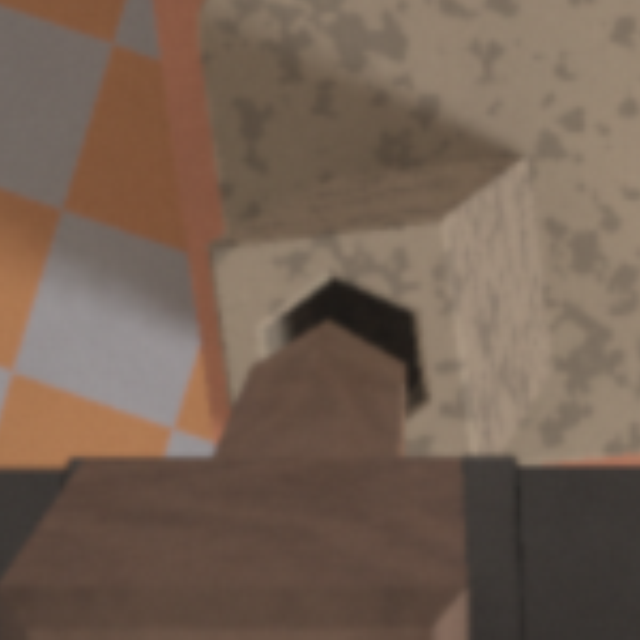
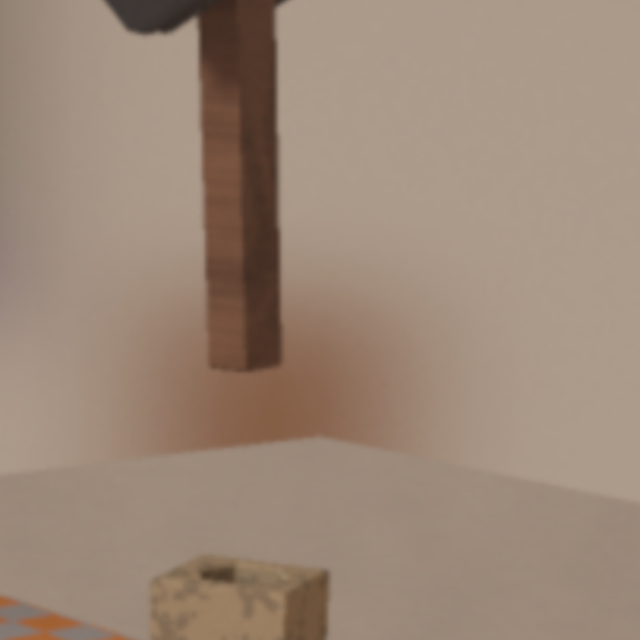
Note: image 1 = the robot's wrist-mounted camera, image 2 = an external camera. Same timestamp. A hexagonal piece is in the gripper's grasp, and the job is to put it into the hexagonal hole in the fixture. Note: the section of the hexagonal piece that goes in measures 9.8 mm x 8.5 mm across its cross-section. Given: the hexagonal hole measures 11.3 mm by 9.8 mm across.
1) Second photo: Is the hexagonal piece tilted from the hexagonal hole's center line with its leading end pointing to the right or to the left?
right
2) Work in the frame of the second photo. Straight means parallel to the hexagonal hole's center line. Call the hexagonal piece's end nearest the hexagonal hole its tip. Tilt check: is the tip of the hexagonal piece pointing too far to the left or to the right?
right
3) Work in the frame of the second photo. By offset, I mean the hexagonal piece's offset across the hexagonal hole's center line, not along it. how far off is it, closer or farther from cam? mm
closer, 3.6 mm
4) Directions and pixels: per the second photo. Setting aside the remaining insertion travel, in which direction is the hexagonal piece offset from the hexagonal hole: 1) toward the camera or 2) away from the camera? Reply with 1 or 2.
1
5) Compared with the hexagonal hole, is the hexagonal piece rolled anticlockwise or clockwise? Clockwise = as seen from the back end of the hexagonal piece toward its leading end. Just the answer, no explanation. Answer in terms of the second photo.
clockwise
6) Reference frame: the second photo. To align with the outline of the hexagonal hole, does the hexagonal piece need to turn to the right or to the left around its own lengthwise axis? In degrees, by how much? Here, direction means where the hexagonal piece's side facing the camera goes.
right, 7°
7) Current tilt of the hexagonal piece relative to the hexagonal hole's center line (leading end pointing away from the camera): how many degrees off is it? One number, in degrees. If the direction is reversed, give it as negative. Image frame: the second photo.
7
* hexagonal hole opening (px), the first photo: (343, 364)
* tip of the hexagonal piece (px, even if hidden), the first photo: (329, 408)
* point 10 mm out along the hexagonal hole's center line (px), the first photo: (316, 387)
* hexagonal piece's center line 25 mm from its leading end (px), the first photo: (310, 488)
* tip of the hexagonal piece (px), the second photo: (244, 363)
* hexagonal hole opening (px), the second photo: (241, 573)
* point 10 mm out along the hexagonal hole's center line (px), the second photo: (244, 492)
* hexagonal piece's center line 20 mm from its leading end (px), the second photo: (240, 187)
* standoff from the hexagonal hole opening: 25.8 mm
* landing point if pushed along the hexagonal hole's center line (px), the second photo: (237, 580)
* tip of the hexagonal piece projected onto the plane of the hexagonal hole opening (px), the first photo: (395, 344)
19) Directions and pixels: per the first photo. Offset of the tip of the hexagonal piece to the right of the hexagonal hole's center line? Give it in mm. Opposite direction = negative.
3.4
